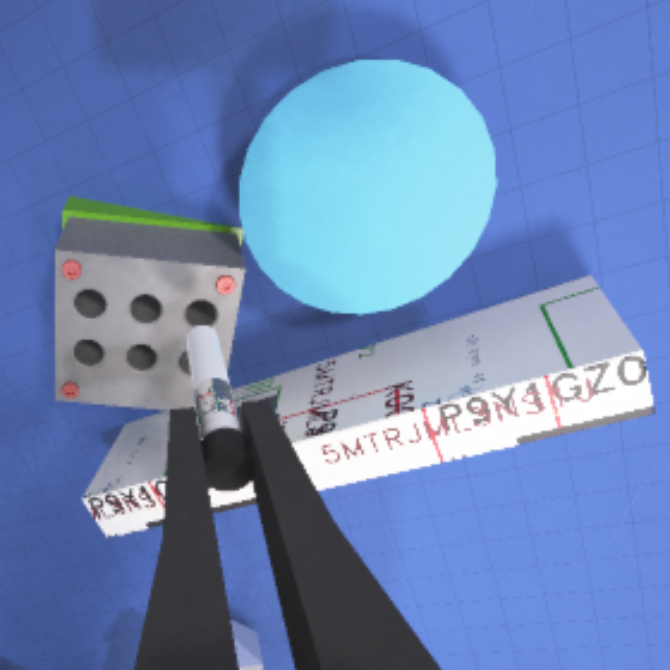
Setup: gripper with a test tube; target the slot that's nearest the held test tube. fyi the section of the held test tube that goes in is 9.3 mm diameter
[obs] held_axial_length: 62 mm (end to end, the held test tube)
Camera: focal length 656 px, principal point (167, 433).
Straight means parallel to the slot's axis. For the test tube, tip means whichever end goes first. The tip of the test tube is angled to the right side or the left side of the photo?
It is angled to the left side.
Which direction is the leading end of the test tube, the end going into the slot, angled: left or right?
left
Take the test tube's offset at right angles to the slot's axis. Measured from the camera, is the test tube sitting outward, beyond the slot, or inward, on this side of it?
Inward
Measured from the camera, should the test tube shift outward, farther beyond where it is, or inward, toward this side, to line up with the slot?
Outward
